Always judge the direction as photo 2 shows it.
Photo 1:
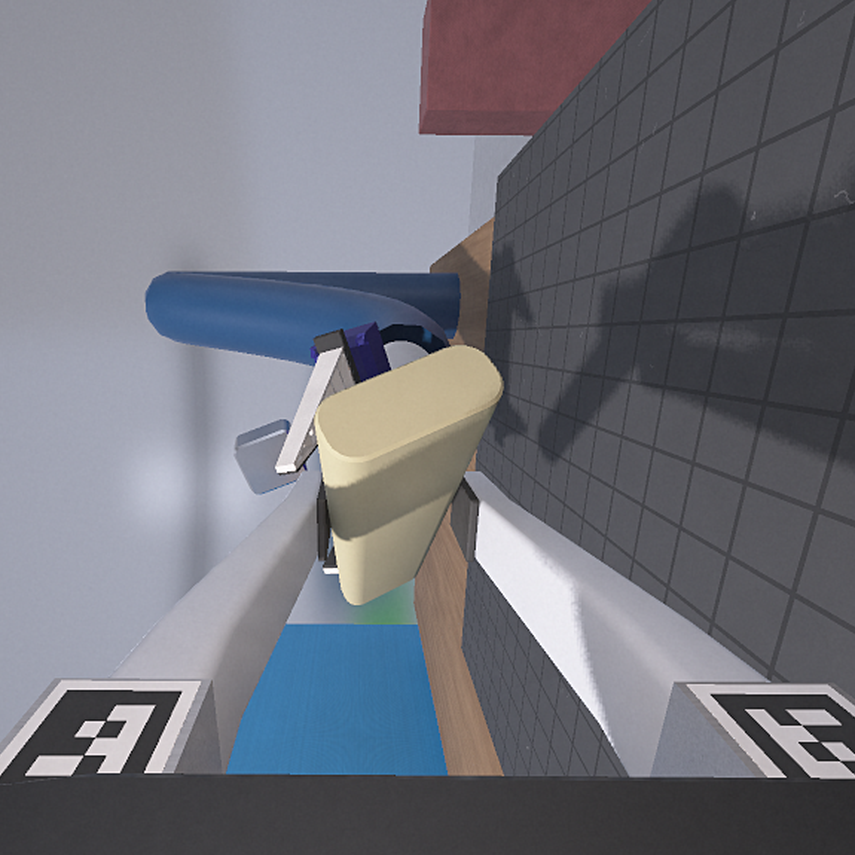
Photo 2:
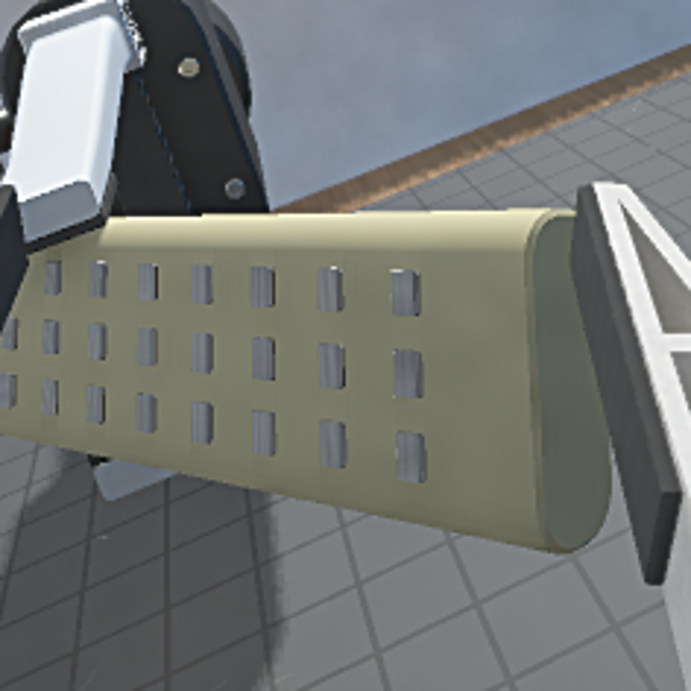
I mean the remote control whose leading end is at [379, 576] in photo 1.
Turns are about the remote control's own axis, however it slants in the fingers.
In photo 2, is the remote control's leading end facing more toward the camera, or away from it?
toward
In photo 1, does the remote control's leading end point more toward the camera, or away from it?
away
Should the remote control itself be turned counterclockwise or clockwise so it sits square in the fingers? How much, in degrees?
counterclockwise, 26.4 deg
